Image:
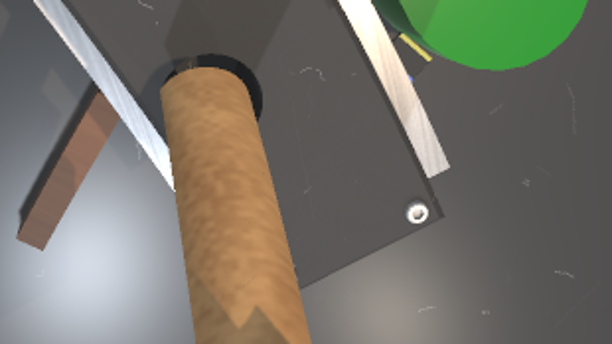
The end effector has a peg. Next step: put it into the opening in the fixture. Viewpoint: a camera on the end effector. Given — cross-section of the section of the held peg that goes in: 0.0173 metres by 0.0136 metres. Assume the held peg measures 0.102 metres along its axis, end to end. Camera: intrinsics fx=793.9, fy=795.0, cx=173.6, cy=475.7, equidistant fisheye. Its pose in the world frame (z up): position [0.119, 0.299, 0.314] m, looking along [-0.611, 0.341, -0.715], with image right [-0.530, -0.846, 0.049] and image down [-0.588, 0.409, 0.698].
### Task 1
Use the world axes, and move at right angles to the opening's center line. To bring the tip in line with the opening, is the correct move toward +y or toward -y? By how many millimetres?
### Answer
-y, 1 mm
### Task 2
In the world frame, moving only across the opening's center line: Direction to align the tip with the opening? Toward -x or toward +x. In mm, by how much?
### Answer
-x, 3 mm
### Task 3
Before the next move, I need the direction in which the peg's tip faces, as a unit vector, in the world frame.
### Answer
[0.31, -0.14, -0.94]
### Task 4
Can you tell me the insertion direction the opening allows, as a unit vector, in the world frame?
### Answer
[0.00, 0.00, -1.00]
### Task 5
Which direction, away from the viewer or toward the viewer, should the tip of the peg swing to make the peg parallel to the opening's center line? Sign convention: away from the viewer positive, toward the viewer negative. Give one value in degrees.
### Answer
20
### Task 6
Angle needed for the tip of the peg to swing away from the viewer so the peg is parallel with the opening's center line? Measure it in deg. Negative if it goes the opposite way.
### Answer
20
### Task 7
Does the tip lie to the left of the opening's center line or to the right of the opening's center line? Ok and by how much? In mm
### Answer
Left, 2 mm
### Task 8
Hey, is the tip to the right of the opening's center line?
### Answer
No
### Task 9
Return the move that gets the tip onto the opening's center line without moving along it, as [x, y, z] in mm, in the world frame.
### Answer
[-2.7, -0.9, 0.0]
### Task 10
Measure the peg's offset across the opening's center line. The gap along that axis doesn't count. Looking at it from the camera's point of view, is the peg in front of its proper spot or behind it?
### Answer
front
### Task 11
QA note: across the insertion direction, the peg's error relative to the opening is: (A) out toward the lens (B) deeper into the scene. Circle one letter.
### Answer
A
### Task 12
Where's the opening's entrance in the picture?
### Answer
(211, 102)
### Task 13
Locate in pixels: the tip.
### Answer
(201, 101)
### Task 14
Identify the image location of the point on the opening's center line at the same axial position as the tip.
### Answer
(213, 111)
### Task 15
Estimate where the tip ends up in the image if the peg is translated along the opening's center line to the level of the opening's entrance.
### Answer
(199, 93)
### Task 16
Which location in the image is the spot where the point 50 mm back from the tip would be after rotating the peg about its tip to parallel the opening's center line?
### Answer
(233, 217)
